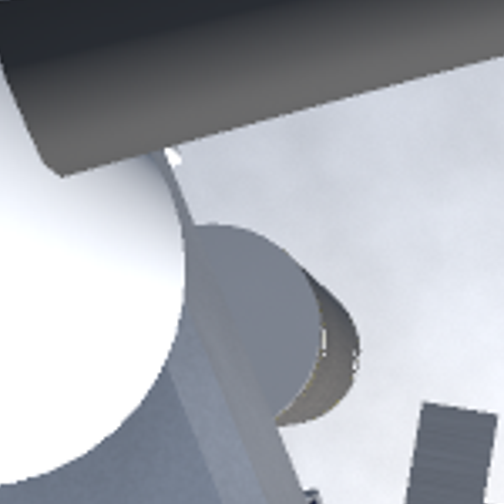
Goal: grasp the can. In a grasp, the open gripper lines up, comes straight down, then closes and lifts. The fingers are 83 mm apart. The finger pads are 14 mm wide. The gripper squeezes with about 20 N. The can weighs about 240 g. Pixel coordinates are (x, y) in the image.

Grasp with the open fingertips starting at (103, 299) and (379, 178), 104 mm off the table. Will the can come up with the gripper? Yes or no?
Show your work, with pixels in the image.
Way in: clear.
The fingers overlap it by 30 mm from their tips.
They only catch its edge, so the first finger pushes it aside.
Answer: No
